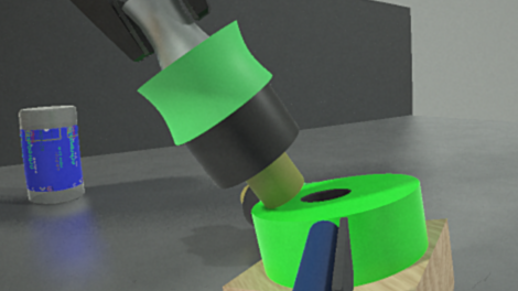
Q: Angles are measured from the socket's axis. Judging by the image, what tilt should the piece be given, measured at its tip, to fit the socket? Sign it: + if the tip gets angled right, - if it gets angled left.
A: -24°
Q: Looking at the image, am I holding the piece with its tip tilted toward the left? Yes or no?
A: No
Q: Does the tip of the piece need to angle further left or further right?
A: Further left
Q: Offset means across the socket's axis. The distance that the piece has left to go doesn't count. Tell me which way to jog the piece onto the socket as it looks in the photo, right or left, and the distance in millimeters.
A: Right, 16.1 millimeters
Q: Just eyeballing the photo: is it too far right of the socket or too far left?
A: It's too far left.
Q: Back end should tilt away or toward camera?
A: away
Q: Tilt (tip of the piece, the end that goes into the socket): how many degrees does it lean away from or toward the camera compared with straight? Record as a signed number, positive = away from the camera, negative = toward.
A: 15°
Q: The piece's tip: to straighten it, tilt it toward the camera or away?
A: Toward, by 15°.
